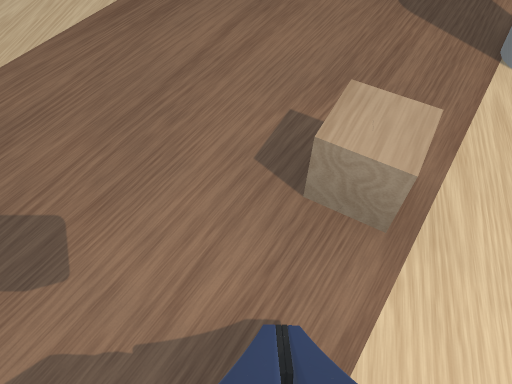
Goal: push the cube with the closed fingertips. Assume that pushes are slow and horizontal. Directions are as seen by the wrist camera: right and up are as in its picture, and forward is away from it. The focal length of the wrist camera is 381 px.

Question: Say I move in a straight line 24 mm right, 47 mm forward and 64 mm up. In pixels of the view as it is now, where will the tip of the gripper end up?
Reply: [321, 179]

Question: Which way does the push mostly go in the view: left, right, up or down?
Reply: up

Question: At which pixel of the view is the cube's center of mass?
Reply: [368, 156]

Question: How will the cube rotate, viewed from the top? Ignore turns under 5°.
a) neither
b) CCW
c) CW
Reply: c
